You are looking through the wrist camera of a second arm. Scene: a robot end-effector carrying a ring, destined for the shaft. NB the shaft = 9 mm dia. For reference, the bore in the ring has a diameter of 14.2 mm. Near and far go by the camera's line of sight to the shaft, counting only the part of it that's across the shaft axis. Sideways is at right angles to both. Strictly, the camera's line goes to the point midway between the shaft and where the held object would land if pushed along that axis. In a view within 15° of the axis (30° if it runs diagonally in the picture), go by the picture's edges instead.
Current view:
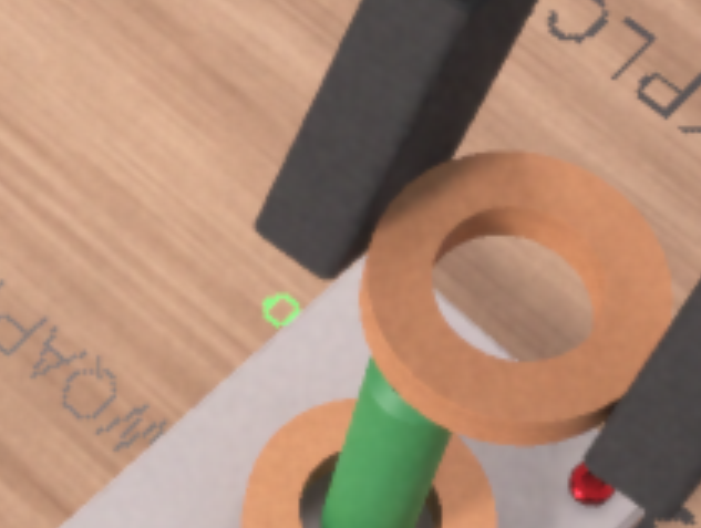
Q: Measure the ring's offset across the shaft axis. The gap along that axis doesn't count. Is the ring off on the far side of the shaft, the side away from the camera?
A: Yes
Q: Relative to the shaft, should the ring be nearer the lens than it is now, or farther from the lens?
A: Nearer
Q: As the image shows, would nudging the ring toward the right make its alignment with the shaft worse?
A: Yes
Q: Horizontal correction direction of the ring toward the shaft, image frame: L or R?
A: L
